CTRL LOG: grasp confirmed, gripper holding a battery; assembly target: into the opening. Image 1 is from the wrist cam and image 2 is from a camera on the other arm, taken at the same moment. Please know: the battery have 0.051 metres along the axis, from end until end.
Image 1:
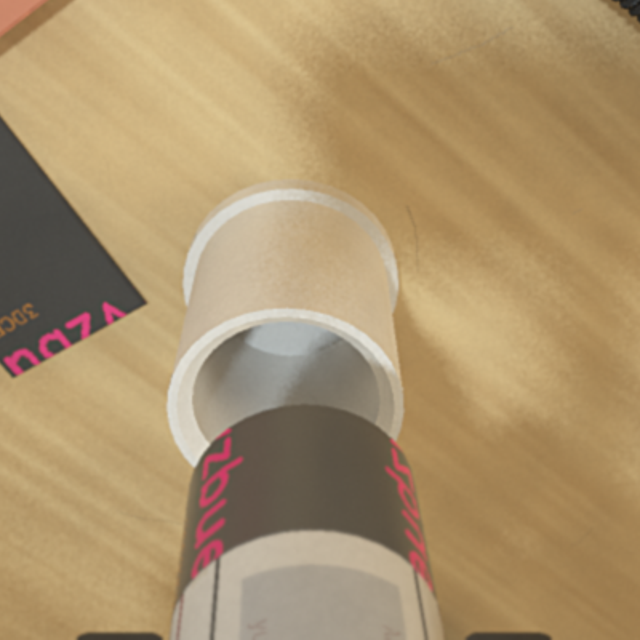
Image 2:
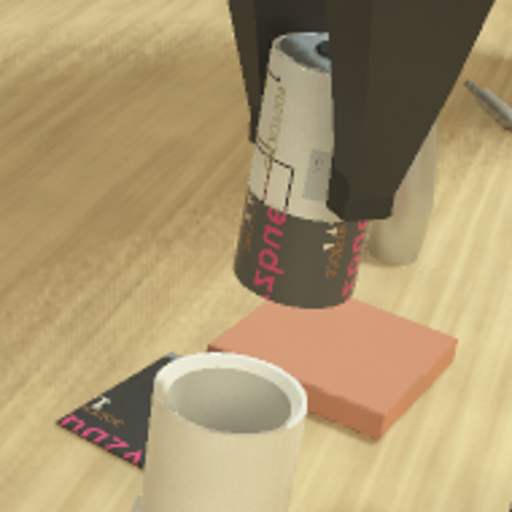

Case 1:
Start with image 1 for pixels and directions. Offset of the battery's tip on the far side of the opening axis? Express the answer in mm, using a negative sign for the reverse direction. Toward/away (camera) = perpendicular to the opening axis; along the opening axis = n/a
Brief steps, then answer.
Image 1: tip at (302, 498), opening at (285, 410)
Image 2: tip at (293, 278), opening at (231, 393)
Let g be the gap along the axis, d the offset away from image 1's camera, and s the offset to the right in image 1
s ≈ 2.4 mm
In image 1 it looks 9.7 mm out along the axis: 0.6 g + 0.8 d - 0.01 s = 9.7
In image 2 it looks 25.6 mm out along the axis: 0.85 g - 0.23 d - 0.47 s = 25.6
Solving: g = 28.9 mm, d = -9.5 mm
So: -9.5
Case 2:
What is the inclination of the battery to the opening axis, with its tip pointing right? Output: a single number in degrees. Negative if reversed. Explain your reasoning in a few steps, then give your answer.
Tip at (302, 498)
10 mm back along its center line: (304, 562)
If it were straight, that would be at (301, 564)
The difference has a component of 3.0 px right
At about 9.52 px/mm, that's 3.0 / 9.52 = 0.3 mm
Its rear end leans asin(0.3 / 10) = 2° that way, so its tip points left
So: -2
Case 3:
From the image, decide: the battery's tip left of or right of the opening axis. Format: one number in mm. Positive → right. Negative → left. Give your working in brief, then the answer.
Tip at (302, 498), opening at (285, 410)
Gap along the axis ≈ 28.8 mm
Pushed straight in, it lands at (304, 355)
Its miss has a component of 16.9 px right
Scale that way ≈ 7.0 px/mm
Offset = 16.9 / 7.0 = 2.4 mm
So: 2.4
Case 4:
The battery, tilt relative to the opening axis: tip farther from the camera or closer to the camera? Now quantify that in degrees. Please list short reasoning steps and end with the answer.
Tip at (302, 498)
10 mm back along its center line: (304, 562)
If it were straight, that would be at (301, 564)
The difference has a component of 2.3 px closer to the camera
At about 7.29 px/mm, that's 2.3 / 7.29 = 0.3 mm
Its rear end leans asin(0.3 / 10) = 2° that way, so its tip points farther from the camera
So: Farther, 2°
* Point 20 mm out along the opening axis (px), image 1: (281, 508)
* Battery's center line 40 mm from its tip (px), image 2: (329, 101)
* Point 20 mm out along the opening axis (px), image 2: (242, 313)
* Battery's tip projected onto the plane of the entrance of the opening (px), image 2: (274, 394)
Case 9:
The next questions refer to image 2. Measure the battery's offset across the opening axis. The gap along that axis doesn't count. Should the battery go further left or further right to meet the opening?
left
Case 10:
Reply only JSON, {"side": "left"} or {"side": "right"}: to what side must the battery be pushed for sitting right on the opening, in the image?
{"side": "left"}
